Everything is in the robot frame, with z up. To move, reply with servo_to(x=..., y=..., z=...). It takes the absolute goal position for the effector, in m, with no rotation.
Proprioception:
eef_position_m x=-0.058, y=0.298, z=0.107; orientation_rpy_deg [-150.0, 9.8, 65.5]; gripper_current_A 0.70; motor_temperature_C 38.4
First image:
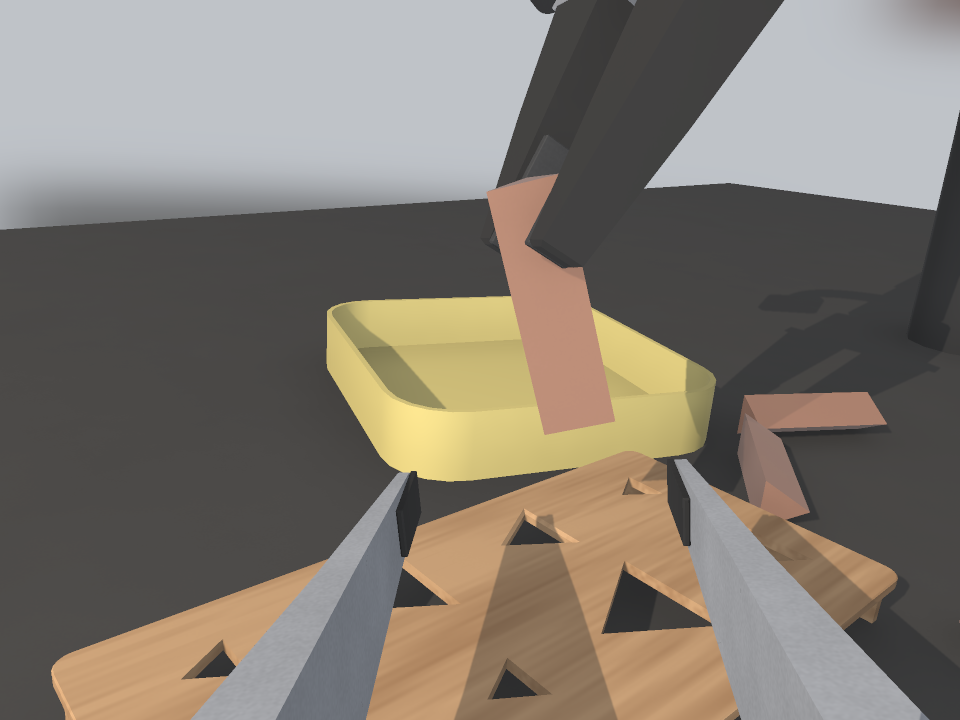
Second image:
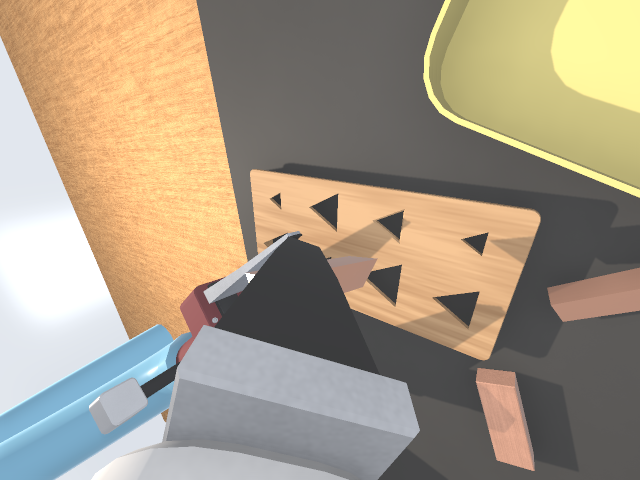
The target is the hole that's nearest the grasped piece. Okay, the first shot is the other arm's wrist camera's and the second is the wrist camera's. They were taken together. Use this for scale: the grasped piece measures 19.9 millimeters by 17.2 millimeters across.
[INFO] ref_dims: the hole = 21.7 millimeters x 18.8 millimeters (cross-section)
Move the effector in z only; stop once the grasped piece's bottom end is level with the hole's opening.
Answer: servo_to(x=-0.058, y=0.298, z=0.065)
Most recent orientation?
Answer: [-150.0, 9.8, 65.5]
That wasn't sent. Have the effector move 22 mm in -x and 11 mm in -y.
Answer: servo_to(x=-0.080, y=0.287, z=0.107)
